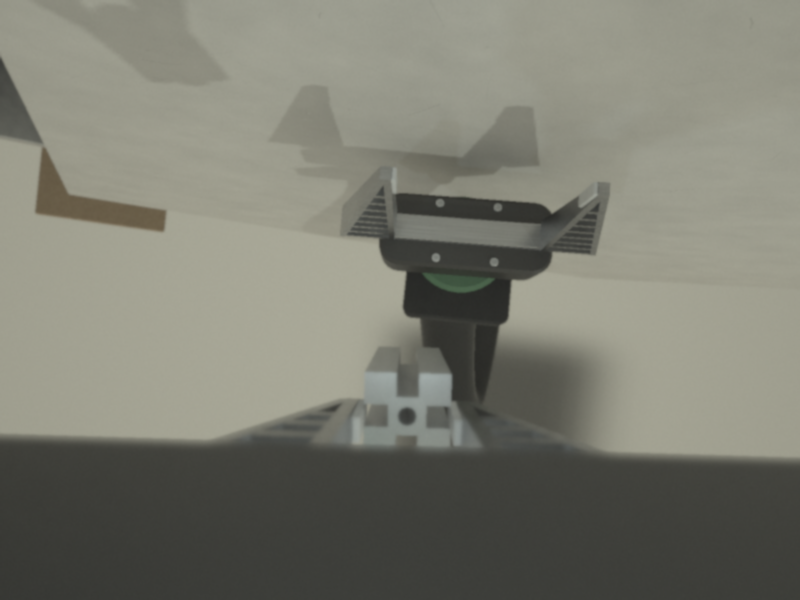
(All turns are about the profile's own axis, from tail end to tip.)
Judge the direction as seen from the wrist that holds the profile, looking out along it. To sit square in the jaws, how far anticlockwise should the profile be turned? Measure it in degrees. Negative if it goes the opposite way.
0
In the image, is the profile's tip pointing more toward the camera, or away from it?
away
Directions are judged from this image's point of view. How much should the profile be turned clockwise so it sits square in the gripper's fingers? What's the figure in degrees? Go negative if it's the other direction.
0
